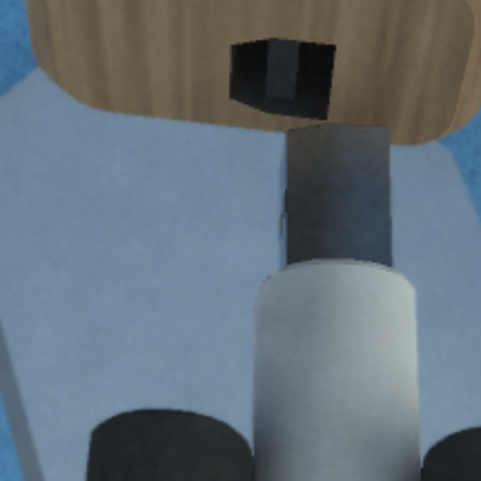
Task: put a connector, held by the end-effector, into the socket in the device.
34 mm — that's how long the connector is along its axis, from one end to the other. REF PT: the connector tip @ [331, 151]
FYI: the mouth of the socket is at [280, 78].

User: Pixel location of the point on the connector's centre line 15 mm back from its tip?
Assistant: [333, 335]
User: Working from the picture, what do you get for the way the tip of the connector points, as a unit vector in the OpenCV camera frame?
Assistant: [0.00, -0.94, 0.33]
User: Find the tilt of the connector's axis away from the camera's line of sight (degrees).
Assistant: 57.9
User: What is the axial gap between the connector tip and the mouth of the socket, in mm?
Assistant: 3
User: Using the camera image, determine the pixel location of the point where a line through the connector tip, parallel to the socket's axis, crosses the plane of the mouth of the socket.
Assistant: [335, 116]
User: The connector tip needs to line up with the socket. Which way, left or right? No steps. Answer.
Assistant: left
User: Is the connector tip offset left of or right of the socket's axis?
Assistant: right
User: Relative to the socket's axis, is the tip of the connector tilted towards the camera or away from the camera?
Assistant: towards
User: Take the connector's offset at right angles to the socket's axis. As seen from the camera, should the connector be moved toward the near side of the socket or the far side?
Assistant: near
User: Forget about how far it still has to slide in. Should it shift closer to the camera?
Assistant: Yes
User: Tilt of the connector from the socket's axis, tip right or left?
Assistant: left
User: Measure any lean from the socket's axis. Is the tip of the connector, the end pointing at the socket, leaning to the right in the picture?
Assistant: No
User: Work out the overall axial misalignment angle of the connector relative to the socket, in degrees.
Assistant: 8.9
